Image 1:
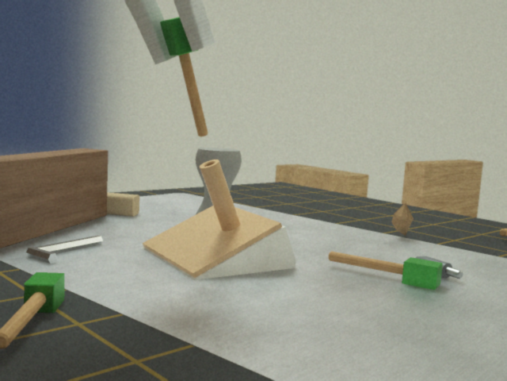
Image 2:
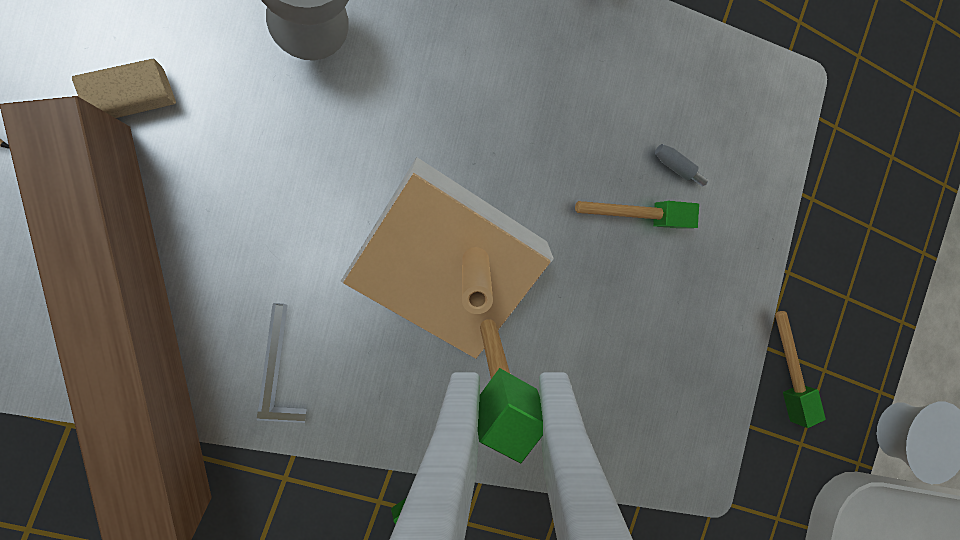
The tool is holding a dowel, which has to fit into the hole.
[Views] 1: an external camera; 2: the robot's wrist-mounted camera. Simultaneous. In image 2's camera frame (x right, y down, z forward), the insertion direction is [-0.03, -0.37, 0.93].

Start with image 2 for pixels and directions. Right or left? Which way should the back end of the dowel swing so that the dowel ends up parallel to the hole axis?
left

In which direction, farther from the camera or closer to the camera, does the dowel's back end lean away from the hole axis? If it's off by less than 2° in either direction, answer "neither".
closer

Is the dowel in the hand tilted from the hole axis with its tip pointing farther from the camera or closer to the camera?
farther

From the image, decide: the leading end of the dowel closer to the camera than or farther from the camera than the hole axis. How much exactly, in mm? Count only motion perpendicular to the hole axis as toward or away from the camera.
farther, 2.0 mm

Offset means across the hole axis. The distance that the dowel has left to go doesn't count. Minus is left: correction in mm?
-3.8 mm

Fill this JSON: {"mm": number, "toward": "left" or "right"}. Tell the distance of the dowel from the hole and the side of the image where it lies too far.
{"mm": 3.8, "toward": "right"}
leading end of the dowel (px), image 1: (203, 135)
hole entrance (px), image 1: (209, 163)
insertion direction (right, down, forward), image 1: [0.29, 0.89, 0.34]
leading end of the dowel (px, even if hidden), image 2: (488, 326)
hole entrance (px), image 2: (477, 300)
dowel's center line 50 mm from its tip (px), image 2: (504, 391)
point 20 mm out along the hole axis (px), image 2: (478, 322)
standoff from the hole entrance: 19.8 mm
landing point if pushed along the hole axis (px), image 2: (486, 303)
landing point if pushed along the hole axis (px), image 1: (213, 164)
